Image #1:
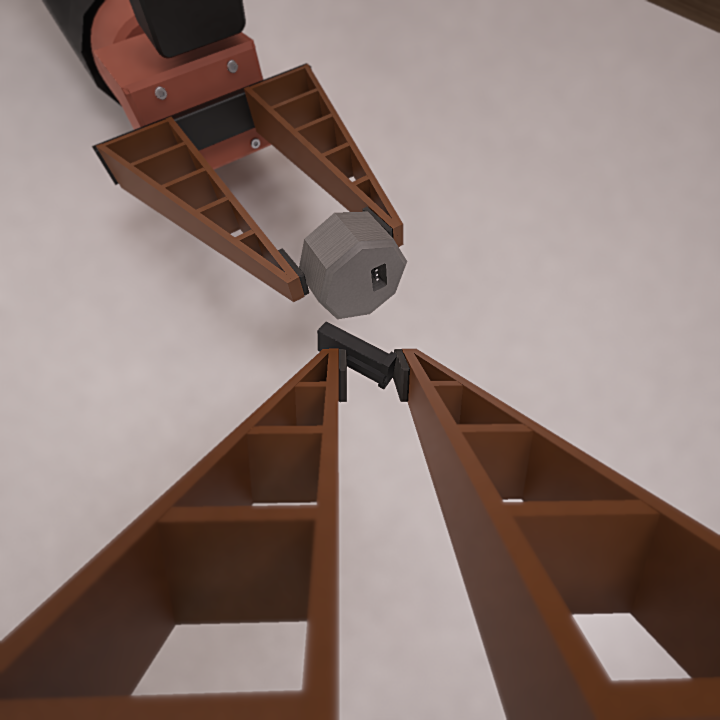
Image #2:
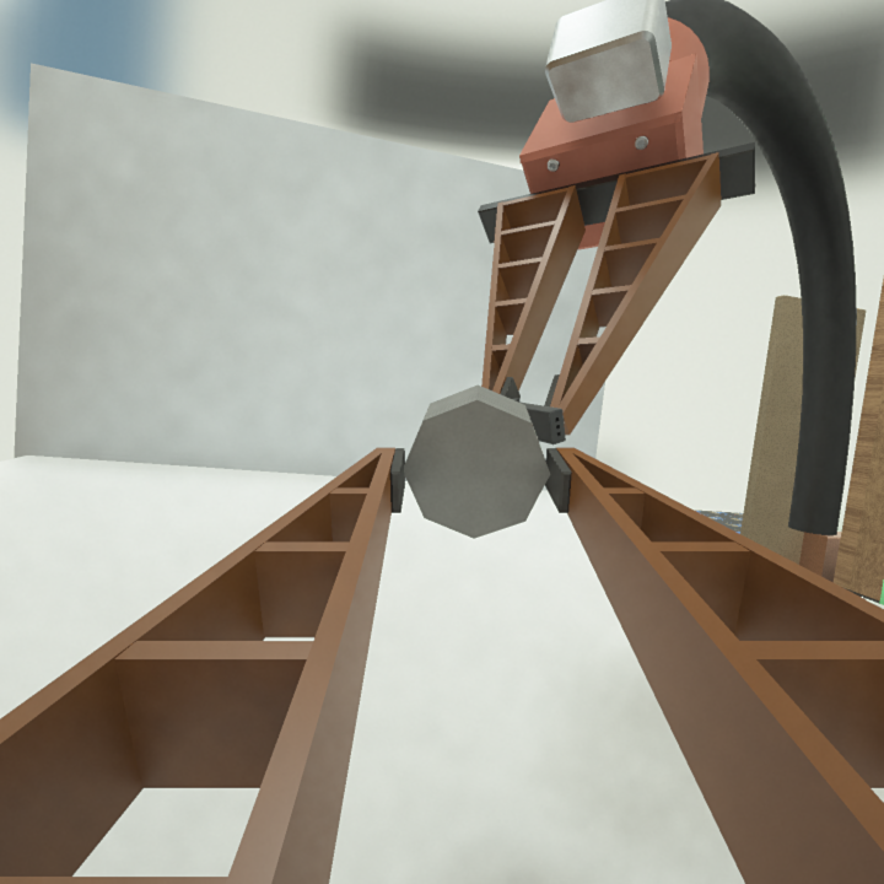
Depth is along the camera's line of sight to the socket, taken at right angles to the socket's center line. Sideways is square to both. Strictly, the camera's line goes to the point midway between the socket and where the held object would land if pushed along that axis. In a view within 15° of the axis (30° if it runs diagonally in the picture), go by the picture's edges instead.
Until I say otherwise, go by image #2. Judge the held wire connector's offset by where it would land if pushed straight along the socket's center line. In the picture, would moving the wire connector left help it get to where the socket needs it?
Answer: Yes
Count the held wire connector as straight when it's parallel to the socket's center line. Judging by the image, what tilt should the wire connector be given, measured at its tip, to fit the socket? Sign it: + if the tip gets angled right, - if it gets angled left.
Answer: -30°
